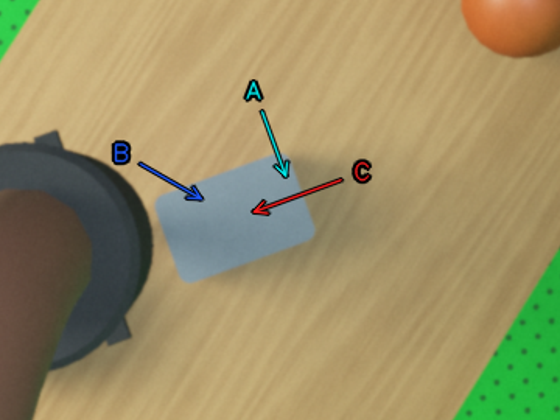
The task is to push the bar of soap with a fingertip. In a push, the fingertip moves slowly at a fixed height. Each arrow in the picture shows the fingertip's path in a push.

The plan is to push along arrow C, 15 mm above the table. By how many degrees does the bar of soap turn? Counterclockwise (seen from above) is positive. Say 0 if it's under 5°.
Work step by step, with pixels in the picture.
The push goes from (341, 179) to (254, 211).
In the picture, it goes mostly left.
The center of mass is at (234, 217).
The push's line passes through the center of mass.
Pushing left, through the center of mass, slides it with almost no turn.
Answer: 0
